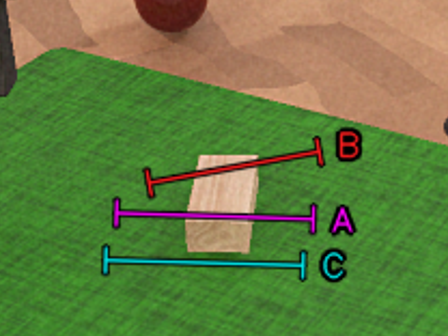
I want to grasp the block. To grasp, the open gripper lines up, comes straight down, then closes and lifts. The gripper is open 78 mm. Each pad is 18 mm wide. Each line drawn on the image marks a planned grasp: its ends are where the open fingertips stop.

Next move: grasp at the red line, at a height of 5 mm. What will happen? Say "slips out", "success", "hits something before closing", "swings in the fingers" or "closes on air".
slips out
